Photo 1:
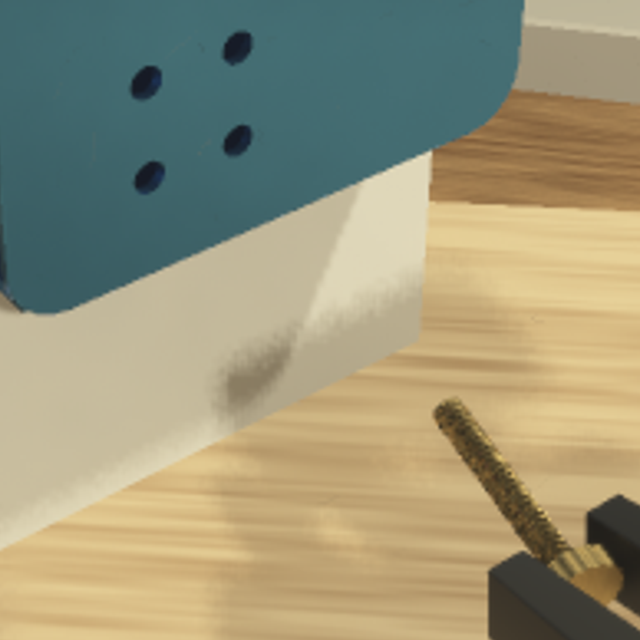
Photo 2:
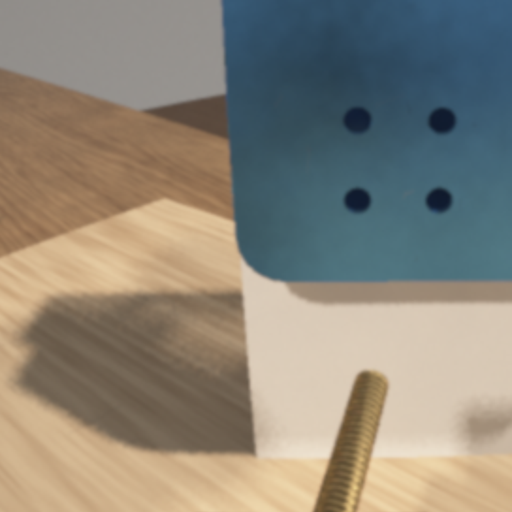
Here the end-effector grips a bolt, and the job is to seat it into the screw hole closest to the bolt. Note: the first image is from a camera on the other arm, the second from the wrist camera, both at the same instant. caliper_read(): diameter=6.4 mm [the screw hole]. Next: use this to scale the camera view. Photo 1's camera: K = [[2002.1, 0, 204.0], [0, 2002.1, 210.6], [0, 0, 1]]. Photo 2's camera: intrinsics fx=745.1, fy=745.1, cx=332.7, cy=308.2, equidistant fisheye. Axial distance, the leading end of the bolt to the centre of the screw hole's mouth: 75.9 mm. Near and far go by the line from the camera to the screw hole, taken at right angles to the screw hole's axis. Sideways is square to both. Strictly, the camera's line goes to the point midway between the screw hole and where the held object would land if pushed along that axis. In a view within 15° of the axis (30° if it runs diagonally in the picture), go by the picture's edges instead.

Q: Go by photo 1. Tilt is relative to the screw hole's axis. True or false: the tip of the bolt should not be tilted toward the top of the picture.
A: True
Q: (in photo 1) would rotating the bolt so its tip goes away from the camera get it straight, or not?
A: no
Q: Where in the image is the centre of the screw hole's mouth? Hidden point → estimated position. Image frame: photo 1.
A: (149, 177)
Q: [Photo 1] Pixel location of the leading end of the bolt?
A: (446, 409)
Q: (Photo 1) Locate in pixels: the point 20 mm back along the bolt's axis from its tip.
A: (517, 504)
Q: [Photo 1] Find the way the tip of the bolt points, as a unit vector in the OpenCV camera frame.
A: [-0.40, -0.59, 0.70]
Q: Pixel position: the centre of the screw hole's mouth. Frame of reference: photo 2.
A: (357, 200)
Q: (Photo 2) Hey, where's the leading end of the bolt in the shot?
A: (371, 382)
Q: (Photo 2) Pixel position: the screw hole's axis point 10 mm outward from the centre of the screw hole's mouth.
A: (358, 216)
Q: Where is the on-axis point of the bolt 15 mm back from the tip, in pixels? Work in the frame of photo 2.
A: (350, 456)
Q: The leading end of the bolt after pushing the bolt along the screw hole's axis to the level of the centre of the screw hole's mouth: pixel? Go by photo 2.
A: (357, 198)
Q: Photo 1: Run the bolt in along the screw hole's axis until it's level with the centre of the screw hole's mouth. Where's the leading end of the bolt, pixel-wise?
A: (149, 174)
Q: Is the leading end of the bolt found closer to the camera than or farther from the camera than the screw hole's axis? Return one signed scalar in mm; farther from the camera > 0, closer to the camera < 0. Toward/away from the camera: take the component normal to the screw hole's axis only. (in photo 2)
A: -0.7
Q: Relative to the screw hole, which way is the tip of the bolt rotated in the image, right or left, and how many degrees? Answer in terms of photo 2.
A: Right, 13 degrees
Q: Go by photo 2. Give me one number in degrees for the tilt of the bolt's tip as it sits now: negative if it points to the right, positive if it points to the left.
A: -13°
